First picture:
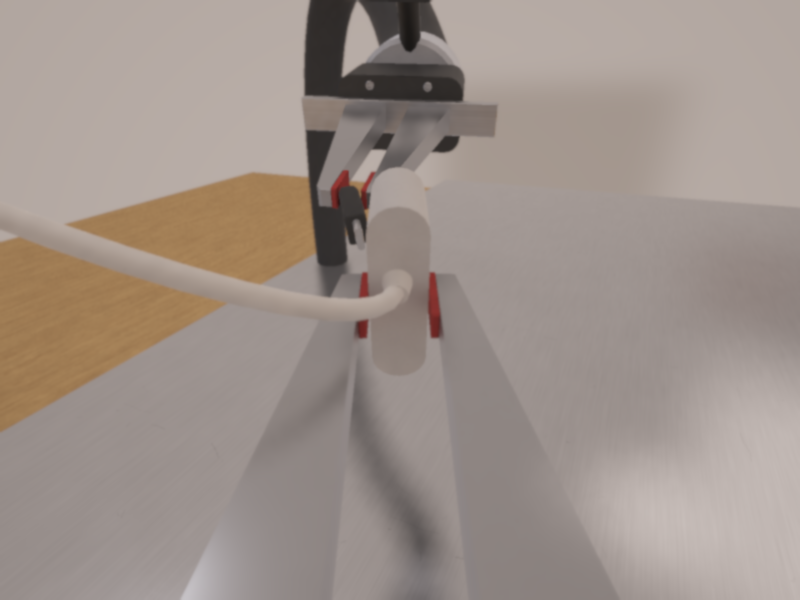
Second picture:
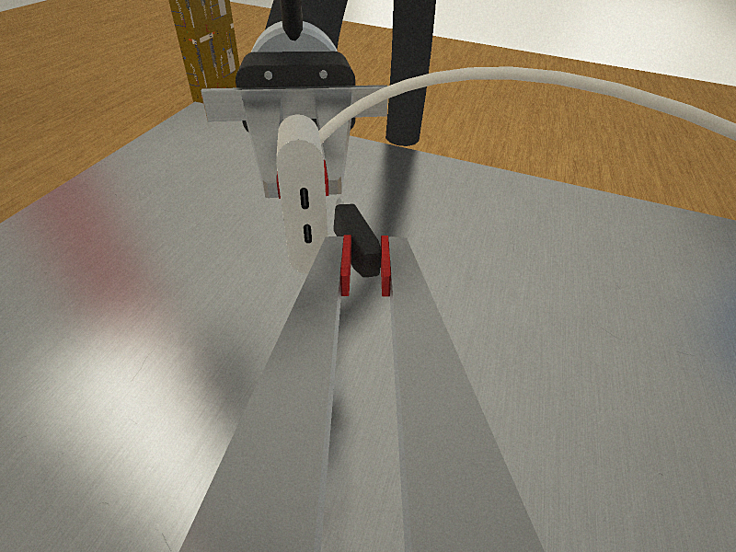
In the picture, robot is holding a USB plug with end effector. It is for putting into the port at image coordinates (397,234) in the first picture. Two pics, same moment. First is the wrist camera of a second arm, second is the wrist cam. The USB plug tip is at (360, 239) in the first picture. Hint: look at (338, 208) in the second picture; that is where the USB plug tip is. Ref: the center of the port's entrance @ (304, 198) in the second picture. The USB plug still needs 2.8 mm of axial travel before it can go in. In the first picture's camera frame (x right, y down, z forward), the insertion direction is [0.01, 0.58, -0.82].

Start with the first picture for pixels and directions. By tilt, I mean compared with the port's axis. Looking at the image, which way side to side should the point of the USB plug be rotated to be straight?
Left
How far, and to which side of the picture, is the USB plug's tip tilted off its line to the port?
10.4° to the right
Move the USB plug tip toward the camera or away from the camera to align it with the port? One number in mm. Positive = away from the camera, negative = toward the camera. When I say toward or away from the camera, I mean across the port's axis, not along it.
-4.4
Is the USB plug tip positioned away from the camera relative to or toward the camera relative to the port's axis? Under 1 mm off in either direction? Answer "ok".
Away
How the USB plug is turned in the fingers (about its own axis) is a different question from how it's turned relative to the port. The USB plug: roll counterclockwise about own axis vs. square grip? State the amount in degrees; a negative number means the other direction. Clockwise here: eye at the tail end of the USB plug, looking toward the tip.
-6.7
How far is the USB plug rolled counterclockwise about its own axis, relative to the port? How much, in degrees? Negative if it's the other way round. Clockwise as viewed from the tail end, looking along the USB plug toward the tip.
-6.6
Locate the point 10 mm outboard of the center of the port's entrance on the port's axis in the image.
(397, 220)
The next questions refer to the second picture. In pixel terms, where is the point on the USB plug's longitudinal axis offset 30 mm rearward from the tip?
(364, 252)
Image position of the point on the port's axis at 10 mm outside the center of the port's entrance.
(305, 211)
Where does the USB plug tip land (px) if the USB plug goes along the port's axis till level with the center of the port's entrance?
(337, 204)
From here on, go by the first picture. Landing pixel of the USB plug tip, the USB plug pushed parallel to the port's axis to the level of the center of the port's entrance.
(359, 243)
